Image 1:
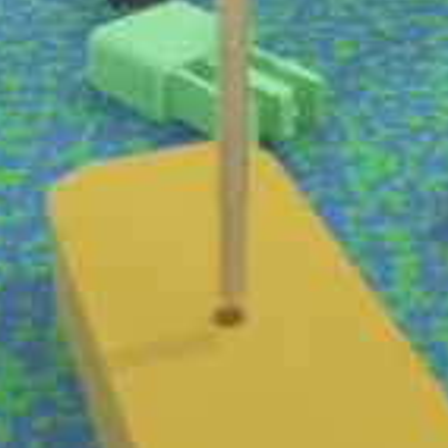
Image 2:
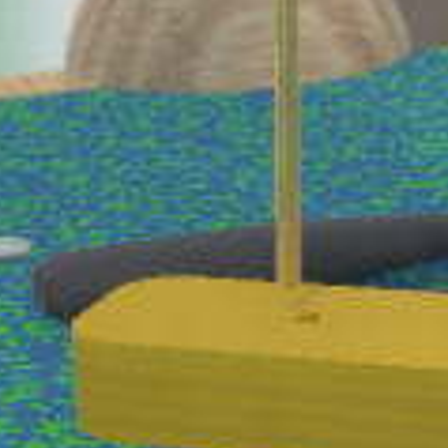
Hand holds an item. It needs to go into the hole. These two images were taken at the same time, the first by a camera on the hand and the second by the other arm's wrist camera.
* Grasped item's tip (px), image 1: (233, 295)
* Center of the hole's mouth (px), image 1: (227, 314)
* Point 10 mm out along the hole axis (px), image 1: (222, 226)
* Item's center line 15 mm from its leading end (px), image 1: (233, 151)
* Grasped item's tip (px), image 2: (287, 285)
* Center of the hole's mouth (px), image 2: (310, 317)
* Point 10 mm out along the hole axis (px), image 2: (306, 243)
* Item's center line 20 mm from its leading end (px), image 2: (287, 142)
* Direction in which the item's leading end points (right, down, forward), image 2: [0.02, 0.97, 0.23]
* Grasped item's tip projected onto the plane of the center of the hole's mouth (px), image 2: (289, 315)
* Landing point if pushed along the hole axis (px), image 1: (235, 331)
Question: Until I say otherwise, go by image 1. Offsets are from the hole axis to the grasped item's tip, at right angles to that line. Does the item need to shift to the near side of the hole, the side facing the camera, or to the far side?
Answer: far
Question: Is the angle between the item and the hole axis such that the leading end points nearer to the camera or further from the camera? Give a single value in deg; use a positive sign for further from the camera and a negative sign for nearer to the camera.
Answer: -6
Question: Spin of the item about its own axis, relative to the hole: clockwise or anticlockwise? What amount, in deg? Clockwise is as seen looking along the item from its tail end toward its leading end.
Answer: Can't tell exactly from this view: somewhere between 34 degrees clockwise and 5 degrees anticlockwise. A closer look or another angle would help.
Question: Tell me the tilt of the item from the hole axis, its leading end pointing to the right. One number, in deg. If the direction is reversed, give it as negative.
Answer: -3
